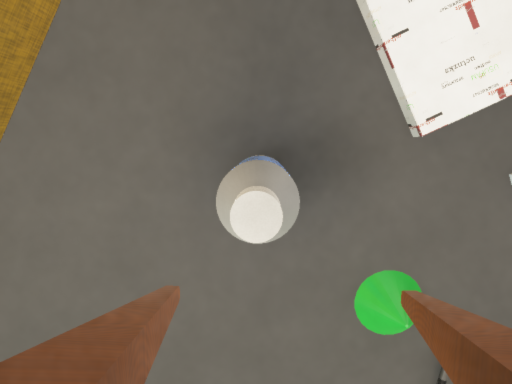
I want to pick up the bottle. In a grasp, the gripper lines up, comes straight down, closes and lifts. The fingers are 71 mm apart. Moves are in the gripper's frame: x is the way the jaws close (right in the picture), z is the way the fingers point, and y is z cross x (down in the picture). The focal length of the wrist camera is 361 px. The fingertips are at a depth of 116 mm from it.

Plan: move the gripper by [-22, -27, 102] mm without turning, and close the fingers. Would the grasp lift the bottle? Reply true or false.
false

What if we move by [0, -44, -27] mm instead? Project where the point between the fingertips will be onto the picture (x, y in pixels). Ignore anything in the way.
[302, 162]

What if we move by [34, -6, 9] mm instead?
[388, 269]
